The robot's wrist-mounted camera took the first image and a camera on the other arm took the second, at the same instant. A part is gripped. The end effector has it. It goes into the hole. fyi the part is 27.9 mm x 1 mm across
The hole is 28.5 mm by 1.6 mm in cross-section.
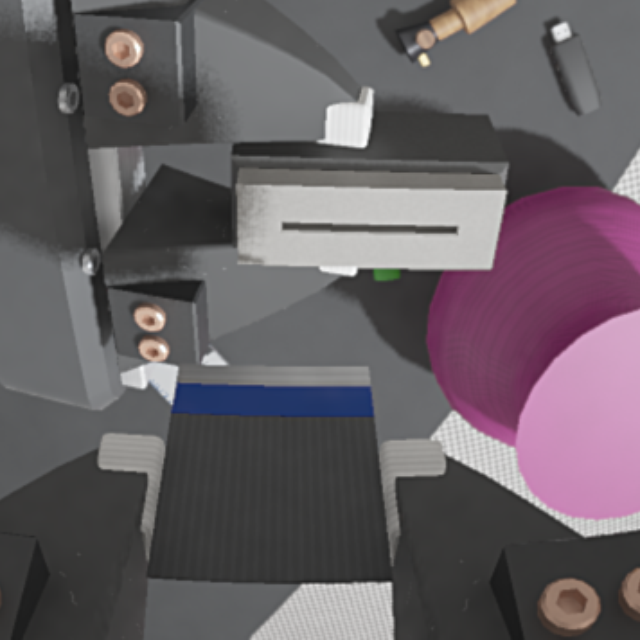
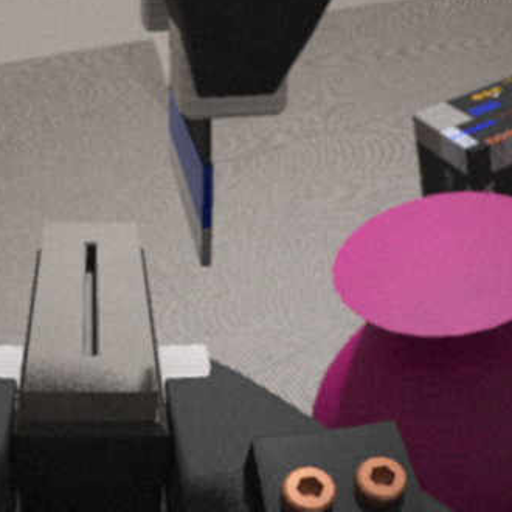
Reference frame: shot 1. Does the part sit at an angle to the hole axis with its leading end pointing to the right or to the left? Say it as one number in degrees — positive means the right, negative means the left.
-2
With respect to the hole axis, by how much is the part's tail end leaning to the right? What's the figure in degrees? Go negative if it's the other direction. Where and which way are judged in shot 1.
2
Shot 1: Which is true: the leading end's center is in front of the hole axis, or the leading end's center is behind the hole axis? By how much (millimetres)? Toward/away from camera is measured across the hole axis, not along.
10 mm behind
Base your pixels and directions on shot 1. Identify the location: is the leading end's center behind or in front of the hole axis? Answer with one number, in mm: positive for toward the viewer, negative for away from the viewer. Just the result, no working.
-10
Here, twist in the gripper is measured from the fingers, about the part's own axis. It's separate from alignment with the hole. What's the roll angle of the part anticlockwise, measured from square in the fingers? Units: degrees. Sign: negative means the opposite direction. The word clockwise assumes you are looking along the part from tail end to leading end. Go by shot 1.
0
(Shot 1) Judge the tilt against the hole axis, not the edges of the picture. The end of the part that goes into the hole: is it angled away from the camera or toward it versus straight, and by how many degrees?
Away from the camera, 2°
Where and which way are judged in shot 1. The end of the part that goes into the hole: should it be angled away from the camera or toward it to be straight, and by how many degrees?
Toward the camera, 2°
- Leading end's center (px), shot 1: (273, 368)
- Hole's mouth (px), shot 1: (369, 229)
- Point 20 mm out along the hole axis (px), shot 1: (377, 312)
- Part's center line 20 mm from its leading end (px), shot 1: (271, 473)
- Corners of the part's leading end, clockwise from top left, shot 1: (180, 363), (367, 366), (366, 371), (180, 368)
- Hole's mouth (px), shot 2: (90, 292)
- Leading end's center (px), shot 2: (187, 204)
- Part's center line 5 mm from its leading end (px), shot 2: (187, 162)
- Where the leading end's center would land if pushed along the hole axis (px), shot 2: (176, 354)
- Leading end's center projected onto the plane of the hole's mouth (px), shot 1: (279, 278)
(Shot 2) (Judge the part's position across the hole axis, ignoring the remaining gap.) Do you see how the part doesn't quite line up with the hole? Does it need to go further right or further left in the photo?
It needs to go further left.
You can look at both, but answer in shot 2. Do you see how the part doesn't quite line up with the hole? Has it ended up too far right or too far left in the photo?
It's ended up too far right.
